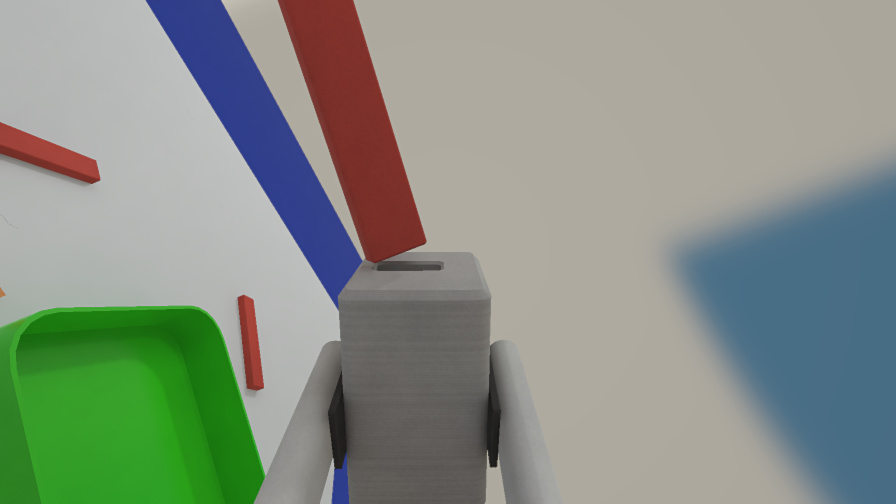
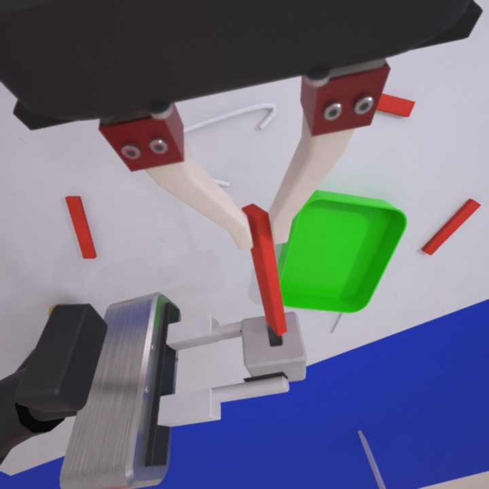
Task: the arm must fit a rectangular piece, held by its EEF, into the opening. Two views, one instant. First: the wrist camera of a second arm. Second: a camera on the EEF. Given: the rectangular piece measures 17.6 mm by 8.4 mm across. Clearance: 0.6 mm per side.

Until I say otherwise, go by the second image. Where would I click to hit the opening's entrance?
(274, 332)
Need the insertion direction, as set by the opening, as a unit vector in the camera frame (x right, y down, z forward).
[0.17, 0.63, 0.76]
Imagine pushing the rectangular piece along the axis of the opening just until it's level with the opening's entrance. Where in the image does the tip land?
(277, 327)
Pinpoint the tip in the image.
(276, 326)
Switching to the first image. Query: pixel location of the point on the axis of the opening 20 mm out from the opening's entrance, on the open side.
(407, 196)
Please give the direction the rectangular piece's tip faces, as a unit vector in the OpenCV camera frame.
[0.28, 0.93, 0.22]
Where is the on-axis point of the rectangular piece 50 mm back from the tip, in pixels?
(341, 78)
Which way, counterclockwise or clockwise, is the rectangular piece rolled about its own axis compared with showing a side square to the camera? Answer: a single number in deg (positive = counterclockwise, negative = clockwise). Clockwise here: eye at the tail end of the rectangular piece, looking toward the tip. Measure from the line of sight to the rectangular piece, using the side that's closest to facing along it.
16
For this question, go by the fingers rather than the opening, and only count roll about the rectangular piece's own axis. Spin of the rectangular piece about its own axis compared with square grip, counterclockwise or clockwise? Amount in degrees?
counterclockwise, 25°
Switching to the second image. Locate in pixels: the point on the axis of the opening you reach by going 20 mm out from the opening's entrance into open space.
(272, 322)
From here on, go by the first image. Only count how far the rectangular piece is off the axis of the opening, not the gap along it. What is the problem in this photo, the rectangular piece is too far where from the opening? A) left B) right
A
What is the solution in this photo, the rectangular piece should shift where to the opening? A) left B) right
B
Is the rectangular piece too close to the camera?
No.
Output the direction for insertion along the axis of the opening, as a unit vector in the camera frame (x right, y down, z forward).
[0.00, 0.98, 0.22]
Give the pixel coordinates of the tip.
(397, 252)
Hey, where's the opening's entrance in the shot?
(408, 265)
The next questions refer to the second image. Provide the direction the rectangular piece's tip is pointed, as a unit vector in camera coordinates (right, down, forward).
[0.19, 0.81, 0.55]
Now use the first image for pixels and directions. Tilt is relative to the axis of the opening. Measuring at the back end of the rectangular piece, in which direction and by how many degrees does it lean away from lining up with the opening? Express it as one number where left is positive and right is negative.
+16°
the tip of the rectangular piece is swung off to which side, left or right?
right
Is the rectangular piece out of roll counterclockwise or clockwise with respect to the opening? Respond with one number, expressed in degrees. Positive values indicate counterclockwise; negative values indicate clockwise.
25
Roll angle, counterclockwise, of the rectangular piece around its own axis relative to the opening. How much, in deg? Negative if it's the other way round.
25
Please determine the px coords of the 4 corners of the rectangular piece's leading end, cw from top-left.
(368, 260), (417, 242), (426, 243), (375, 263)
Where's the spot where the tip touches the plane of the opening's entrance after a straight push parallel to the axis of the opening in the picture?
(397, 263)
